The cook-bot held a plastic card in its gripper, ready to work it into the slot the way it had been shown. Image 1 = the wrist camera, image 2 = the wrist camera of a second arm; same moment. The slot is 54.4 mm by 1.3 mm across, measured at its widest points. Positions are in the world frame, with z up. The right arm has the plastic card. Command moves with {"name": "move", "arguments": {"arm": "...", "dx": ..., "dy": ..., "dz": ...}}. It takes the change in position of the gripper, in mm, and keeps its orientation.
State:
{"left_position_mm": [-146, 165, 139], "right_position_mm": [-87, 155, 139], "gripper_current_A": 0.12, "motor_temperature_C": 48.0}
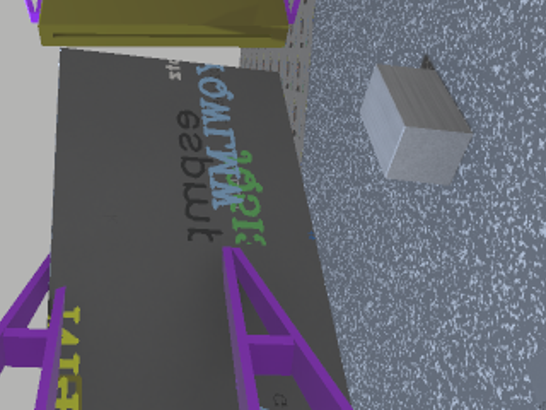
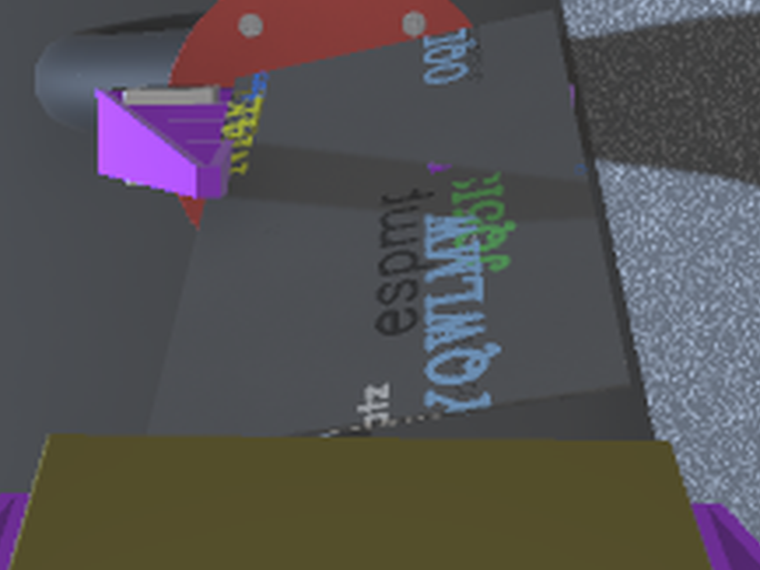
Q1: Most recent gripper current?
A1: 0.12 A
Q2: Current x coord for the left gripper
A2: -146 mm
